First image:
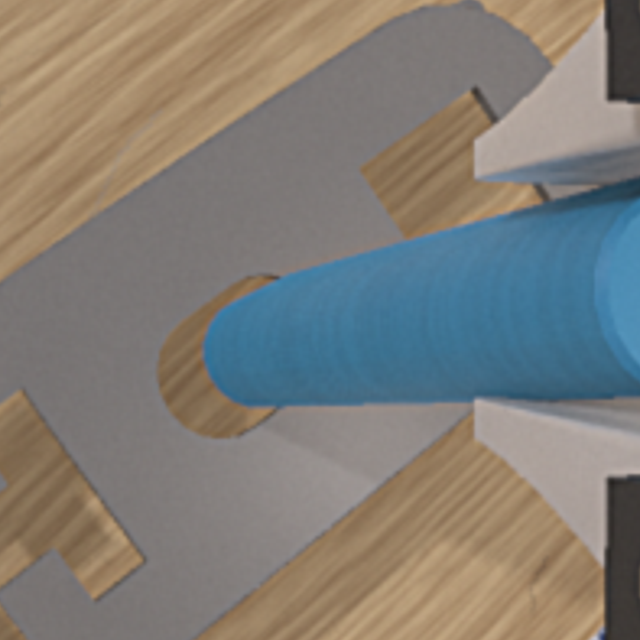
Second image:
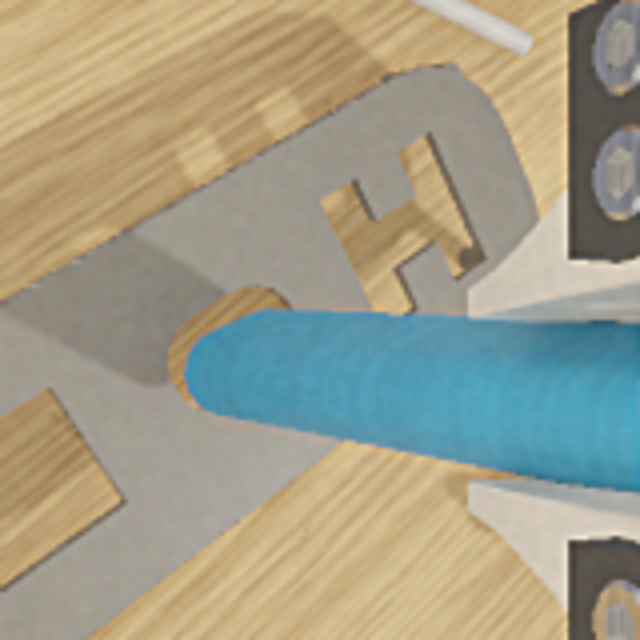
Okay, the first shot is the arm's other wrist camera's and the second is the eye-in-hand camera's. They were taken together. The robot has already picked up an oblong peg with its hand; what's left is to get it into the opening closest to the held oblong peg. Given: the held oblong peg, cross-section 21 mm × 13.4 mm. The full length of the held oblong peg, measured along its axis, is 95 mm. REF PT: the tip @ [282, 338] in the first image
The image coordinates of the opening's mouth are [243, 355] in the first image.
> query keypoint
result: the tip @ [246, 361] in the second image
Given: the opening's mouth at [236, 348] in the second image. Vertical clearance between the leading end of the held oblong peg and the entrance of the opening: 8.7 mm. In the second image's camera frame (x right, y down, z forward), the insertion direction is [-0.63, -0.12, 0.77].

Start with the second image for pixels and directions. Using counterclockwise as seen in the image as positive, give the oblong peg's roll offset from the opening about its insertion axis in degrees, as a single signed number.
-9

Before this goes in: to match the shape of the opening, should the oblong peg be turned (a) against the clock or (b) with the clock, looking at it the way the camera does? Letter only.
a
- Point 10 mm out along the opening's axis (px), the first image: [267, 349]

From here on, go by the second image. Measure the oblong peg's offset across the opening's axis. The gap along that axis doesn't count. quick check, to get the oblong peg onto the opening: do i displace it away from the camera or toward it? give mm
away from the camera, 2.1 mm

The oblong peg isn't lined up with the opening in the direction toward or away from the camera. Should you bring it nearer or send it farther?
Farther
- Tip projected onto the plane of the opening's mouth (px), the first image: [261, 344]
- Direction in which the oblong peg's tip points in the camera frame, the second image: [-0.64, -0.08, 0.76]

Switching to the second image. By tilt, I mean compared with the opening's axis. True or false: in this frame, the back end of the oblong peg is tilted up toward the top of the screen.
True
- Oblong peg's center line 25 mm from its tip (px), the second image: [329, 370]
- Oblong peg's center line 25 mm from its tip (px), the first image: [354, 326]

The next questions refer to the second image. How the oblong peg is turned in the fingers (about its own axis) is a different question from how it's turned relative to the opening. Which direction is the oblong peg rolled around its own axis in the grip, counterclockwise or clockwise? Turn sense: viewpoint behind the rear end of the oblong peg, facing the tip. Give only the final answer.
Counterclockwise
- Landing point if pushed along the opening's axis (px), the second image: [221, 356]

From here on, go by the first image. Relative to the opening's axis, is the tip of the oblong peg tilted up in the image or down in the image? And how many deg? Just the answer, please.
2 degrees up

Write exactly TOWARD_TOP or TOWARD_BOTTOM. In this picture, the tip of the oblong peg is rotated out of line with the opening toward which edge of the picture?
TOWARD_TOP

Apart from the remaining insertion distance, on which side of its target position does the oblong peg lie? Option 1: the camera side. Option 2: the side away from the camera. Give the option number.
2

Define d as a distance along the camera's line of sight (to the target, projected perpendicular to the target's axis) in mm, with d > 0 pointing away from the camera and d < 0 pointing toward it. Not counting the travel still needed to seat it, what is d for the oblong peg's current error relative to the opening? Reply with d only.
2.7
